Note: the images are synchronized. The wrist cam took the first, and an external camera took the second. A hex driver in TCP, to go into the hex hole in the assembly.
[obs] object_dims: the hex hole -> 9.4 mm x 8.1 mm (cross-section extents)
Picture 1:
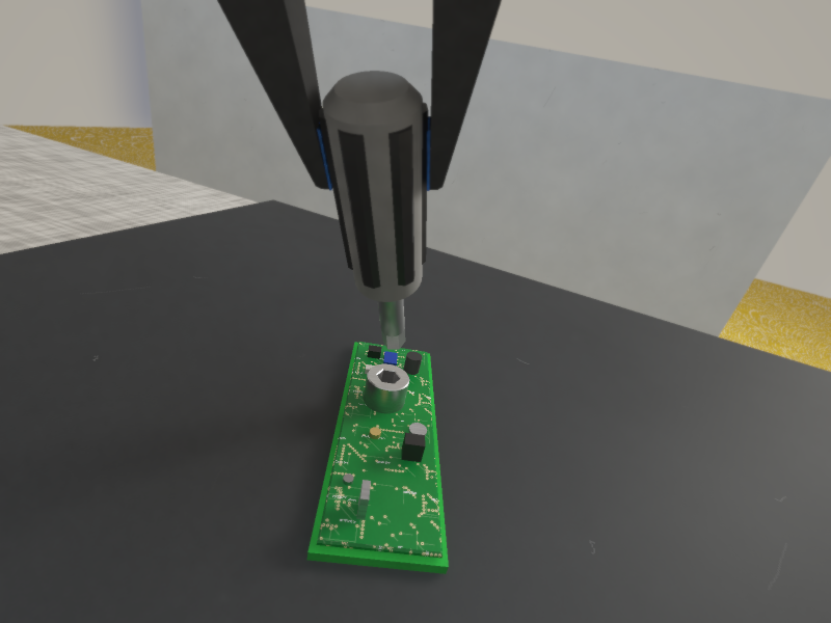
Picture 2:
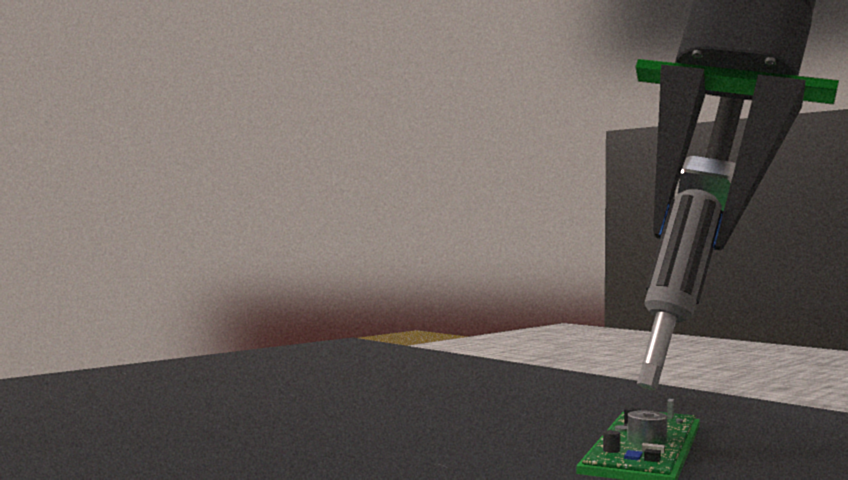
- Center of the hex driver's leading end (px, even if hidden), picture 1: [394, 341]
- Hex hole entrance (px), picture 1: [388, 376]
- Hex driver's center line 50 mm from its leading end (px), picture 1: [385, 248]
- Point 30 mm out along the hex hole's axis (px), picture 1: [401, 310]
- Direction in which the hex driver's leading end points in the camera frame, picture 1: [0.01, 0.62, 0.78]
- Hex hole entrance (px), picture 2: [647, 414]
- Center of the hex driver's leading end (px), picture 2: [646, 387]
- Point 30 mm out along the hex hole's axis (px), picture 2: [648, 348]
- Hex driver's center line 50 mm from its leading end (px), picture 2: [675, 285]
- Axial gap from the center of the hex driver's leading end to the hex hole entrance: 0.0133 m
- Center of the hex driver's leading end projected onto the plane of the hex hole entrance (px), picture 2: [646, 417]
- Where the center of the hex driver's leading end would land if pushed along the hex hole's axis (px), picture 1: [388, 368]
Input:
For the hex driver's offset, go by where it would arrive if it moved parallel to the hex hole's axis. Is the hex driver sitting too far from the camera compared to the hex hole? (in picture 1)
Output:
Yes
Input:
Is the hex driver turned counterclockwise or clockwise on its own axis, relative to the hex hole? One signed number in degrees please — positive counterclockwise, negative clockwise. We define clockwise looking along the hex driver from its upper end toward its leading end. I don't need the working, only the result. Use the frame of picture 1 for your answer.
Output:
0
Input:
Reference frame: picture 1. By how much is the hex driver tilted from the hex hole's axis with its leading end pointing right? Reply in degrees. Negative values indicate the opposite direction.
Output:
+9
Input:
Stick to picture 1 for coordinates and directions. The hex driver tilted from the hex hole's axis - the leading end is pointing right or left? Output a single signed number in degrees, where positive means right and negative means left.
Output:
+9
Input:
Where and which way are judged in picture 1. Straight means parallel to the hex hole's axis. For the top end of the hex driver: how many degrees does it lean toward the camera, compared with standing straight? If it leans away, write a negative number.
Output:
+25°
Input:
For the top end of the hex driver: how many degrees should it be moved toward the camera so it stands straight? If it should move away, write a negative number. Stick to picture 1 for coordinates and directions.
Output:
-25°
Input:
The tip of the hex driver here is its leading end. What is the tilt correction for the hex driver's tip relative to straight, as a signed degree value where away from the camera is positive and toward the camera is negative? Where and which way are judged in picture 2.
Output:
+23°
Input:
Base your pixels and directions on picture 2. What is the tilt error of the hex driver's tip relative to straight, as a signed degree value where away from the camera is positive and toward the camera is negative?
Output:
-23°
